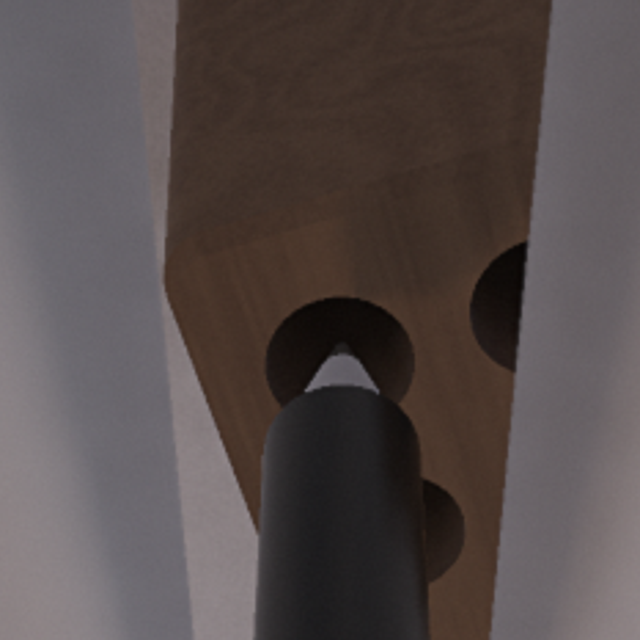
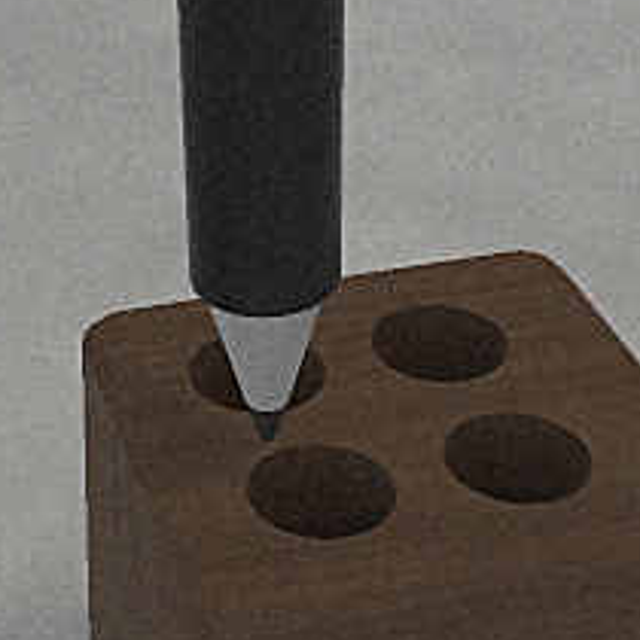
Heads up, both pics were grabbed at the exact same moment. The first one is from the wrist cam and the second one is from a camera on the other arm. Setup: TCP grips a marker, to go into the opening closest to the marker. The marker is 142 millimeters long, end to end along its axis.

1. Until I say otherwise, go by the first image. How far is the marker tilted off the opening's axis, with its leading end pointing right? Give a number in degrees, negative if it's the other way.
+2
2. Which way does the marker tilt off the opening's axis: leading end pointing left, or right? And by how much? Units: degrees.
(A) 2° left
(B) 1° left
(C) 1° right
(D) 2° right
D
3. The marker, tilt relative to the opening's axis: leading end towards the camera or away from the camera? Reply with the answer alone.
Away
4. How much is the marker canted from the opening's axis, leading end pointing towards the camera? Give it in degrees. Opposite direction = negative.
-3
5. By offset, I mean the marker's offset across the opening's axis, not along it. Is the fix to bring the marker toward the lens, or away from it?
Away from the lens, 5.2 mm.
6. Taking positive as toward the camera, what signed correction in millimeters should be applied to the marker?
-5.2 mm
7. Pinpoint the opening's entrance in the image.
[340, 365]
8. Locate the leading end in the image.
[342, 350]
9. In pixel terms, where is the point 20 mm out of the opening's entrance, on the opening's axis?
[347, 486]
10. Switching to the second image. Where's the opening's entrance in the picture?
[320, 490]
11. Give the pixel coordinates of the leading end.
[267, 437]
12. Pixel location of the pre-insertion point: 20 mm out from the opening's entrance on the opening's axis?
[331, 314]
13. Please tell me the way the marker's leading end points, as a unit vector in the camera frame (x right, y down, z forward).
[0.08, 0.80, 0.59]
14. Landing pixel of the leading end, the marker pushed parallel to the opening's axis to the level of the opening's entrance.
[265, 489]
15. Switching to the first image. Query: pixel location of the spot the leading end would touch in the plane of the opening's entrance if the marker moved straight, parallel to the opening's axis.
[339, 314]
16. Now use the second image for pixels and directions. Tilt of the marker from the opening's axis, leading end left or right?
Right
